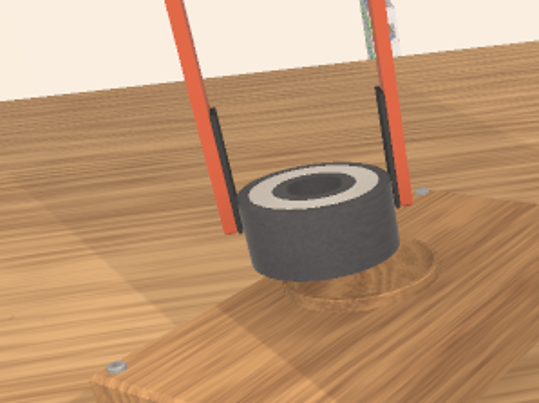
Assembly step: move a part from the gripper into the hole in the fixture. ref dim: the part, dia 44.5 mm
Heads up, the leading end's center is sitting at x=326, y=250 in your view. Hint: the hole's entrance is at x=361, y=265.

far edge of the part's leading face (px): x=323, y=224
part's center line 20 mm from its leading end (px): x=314, y=186
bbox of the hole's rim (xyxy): [287, 236, 433, 297]
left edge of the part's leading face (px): x=251, y=261
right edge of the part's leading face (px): x=399, y=238
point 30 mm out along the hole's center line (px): x=344, y=170
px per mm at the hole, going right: 3.3
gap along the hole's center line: 6 mm
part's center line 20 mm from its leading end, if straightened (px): x=314, y=186
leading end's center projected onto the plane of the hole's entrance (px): x=330, y=268

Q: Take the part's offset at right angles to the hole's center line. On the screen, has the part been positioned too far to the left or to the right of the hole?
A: It has been positioned too far to the left.

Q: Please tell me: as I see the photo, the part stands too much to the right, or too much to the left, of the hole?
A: Too much to the left
